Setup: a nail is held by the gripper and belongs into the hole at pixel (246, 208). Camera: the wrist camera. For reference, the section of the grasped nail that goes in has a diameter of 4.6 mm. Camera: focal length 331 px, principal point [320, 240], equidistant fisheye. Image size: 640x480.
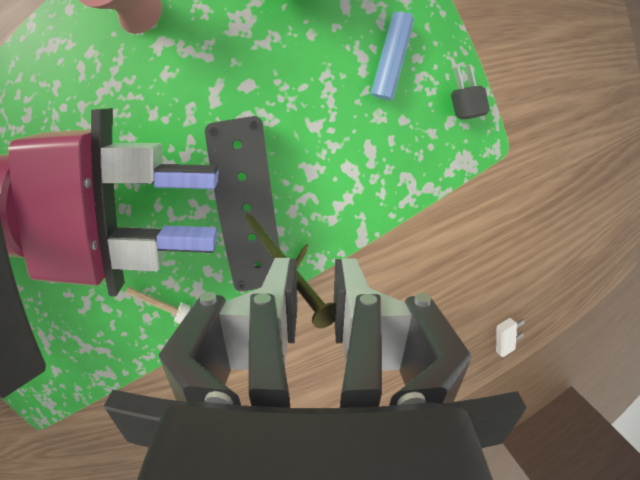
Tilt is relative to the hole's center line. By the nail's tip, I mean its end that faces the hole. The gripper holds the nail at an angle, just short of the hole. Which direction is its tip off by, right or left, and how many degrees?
Left, 18 degrees
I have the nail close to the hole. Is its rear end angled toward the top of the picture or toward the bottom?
Bottom
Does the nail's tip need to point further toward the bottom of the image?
Yes
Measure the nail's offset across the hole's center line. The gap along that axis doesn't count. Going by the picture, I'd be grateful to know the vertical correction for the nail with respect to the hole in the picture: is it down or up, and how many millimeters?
Down, 8.1 mm
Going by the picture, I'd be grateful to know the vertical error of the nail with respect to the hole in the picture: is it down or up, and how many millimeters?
Up, 8.1 mm
